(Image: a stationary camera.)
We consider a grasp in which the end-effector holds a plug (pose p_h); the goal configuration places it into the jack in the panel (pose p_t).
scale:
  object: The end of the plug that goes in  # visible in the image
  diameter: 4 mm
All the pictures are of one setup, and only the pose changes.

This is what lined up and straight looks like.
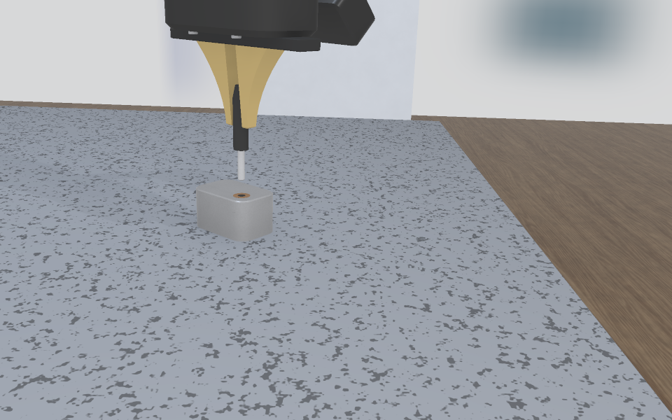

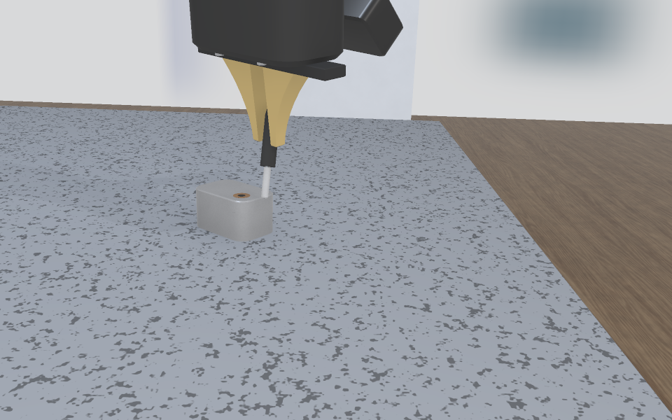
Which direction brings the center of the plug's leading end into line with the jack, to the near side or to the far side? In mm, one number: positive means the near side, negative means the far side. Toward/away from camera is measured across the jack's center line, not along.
-11
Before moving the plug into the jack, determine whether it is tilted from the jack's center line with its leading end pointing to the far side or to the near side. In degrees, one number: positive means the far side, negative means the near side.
-17.9
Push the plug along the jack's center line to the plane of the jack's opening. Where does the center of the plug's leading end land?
(264, 201)

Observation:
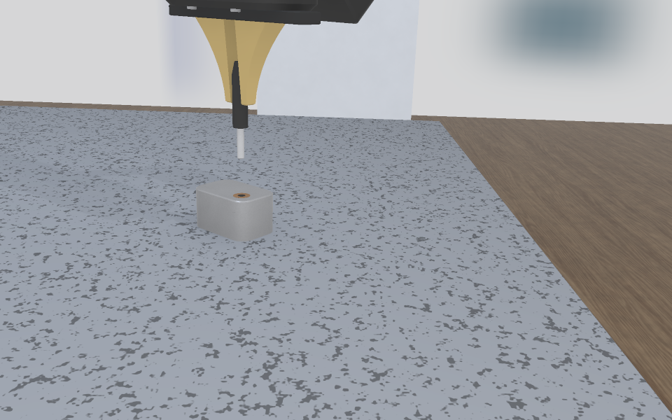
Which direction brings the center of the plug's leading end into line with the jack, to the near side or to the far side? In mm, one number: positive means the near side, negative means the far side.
0
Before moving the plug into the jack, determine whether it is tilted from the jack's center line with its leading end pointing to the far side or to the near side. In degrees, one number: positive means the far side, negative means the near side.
-0.1
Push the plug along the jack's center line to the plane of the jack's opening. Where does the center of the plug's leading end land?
(241, 195)

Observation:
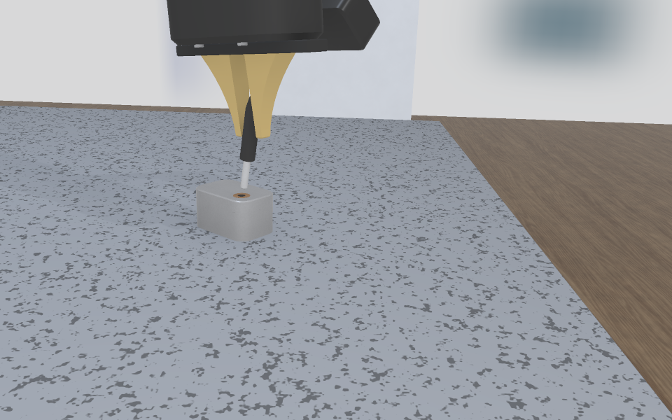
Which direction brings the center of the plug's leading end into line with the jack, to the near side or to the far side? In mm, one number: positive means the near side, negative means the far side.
-2
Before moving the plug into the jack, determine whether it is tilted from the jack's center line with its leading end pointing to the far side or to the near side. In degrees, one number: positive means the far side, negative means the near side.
+7.2
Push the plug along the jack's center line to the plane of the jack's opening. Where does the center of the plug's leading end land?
(243, 196)
